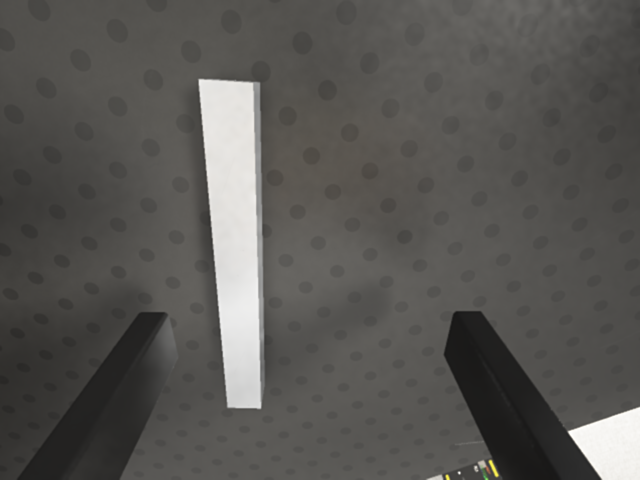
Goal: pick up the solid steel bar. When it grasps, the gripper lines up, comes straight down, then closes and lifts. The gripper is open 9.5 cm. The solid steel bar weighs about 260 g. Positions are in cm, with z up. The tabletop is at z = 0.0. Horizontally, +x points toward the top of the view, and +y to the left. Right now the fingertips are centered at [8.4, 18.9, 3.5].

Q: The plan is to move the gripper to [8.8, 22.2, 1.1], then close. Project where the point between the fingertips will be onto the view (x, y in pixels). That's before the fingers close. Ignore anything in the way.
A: [230, 284]

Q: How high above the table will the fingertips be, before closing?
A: 1.1 cm

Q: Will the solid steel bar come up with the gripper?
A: Yes.

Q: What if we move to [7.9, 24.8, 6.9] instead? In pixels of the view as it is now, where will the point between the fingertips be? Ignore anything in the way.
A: [84, 440]

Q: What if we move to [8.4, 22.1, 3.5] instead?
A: [221, 334]
